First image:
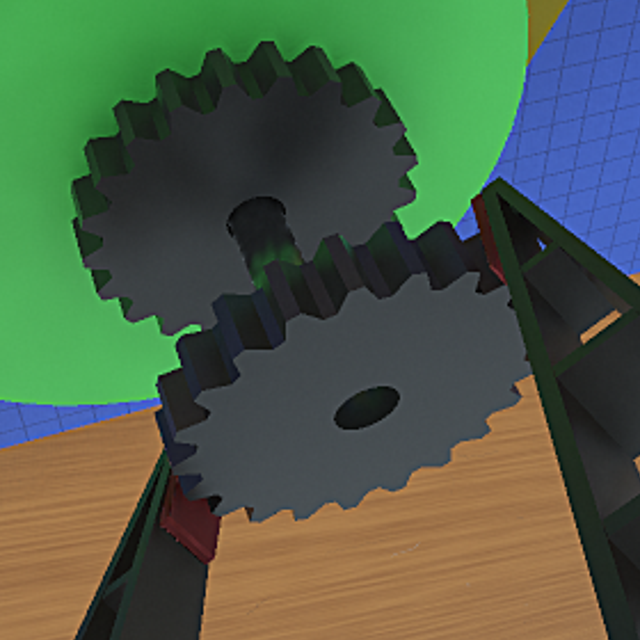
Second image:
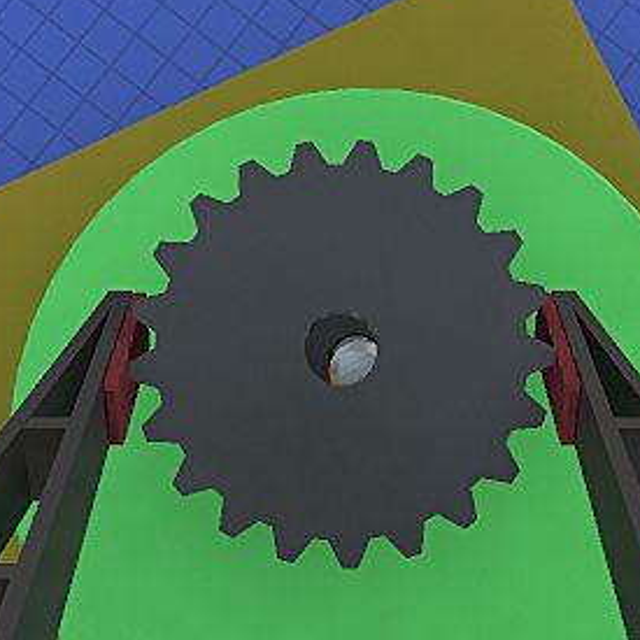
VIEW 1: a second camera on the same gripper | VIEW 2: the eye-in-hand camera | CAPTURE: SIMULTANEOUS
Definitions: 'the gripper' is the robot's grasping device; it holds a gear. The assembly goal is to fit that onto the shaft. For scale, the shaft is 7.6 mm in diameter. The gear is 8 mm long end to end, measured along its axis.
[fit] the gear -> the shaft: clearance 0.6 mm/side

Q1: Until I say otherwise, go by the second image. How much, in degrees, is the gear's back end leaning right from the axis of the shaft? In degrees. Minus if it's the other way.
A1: 1.1
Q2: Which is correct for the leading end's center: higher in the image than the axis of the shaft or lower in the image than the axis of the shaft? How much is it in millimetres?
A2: 3 mm higher
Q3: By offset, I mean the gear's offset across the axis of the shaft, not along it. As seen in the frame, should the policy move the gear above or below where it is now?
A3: Below
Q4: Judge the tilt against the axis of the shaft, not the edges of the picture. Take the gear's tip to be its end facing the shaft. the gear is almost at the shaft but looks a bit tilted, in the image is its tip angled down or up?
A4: its tip is angled down.
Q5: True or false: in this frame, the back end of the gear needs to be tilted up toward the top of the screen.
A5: False
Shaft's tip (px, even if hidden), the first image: x=310, y=344
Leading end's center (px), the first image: x=343, y=357
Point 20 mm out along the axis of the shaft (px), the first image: x=364, y=471
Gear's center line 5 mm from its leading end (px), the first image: x=358, y=388
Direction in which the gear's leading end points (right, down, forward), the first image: [-0.36, -0.70, 0.62]
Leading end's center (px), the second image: x=340, y=350
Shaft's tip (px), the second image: x=359, y=371
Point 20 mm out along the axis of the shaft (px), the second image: x=362, y=381
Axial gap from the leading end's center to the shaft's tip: 3 mm
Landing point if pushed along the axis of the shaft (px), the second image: x=340, y=349
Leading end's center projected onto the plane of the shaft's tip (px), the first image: x=336, y=340
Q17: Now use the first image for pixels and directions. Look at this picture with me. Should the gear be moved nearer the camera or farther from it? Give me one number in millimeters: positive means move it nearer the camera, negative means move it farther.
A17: +2 mm
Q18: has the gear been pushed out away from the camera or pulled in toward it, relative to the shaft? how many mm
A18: pushed out away from the camera, 2 mm
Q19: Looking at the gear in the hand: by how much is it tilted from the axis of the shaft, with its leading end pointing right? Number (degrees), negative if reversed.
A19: -0.4
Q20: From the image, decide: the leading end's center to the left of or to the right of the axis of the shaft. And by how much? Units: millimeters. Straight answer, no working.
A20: 3 mm right
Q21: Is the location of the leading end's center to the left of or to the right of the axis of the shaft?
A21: Right
